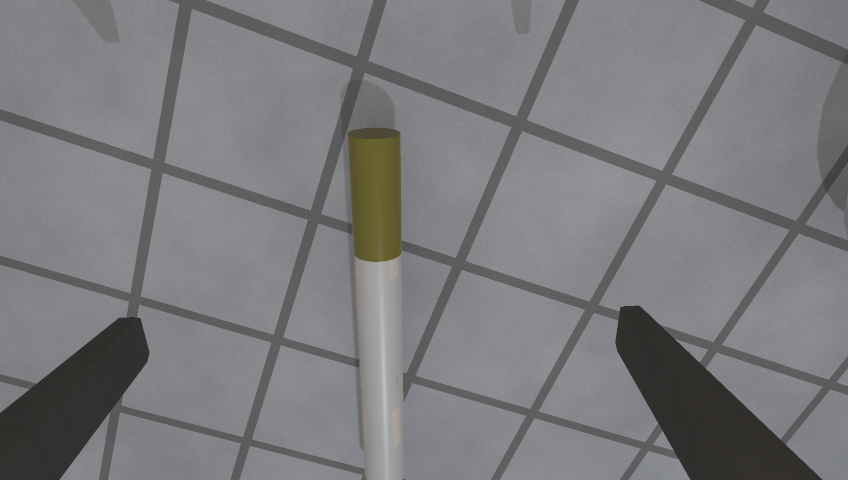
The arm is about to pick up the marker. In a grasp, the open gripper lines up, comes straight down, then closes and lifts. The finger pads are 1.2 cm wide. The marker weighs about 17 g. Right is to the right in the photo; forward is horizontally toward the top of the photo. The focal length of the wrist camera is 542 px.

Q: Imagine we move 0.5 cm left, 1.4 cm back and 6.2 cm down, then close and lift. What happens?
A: It's held firmly, and lifts cleanly.

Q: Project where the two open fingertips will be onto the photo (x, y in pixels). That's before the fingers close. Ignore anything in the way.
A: (221, 269) and (535, 262)

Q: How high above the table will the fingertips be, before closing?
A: 0.7 cm

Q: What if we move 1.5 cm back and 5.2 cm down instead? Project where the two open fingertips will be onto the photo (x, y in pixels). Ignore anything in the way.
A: (228, 285) and (557, 277)
